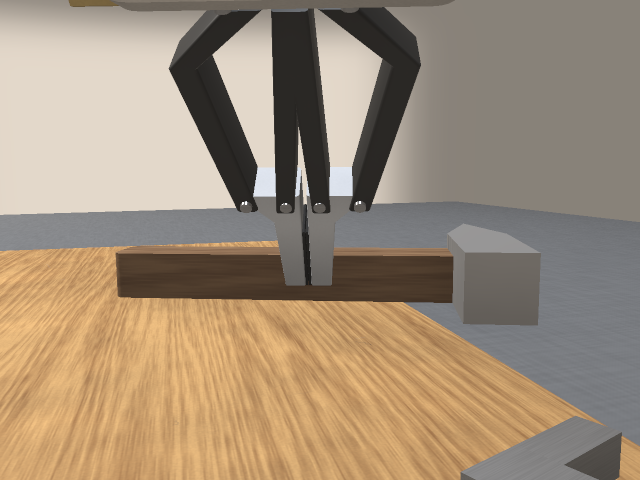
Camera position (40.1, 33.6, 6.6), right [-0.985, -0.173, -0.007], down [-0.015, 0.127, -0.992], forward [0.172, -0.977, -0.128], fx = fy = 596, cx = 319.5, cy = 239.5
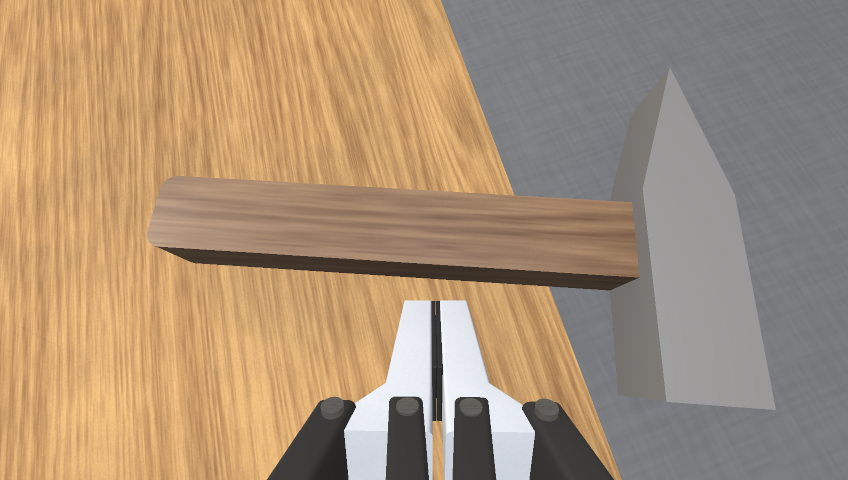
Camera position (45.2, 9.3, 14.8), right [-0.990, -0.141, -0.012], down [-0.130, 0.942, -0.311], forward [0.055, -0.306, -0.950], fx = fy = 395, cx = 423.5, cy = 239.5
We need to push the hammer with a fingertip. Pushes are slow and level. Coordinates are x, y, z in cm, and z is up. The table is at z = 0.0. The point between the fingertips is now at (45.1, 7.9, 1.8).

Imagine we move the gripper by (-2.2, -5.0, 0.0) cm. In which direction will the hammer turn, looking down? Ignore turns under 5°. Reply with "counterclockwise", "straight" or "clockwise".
clockwise
